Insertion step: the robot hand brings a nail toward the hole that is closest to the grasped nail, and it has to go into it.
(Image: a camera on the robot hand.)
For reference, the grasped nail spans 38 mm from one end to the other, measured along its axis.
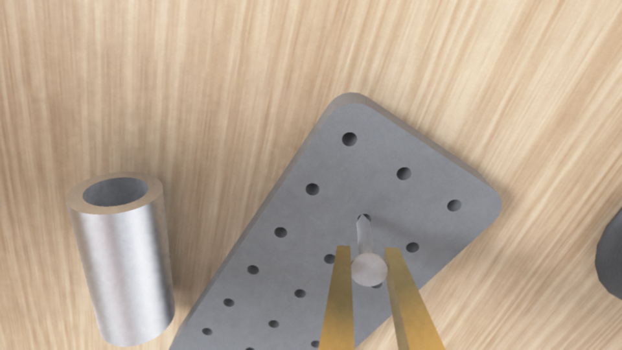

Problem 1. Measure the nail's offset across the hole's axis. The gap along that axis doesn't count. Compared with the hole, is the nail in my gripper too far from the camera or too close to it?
It's too close to the camera.
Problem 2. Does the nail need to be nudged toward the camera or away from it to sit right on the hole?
Away from it
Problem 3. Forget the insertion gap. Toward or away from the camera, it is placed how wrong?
Too much toward the camera
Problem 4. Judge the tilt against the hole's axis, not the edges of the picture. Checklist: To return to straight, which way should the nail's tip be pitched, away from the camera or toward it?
The tip should be pitched 7.1° toward the camera.
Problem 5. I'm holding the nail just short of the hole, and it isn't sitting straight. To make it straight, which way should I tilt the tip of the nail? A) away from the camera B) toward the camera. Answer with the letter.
B
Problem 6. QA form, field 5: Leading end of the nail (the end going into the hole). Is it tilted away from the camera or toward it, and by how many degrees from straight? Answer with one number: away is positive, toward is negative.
7.1°
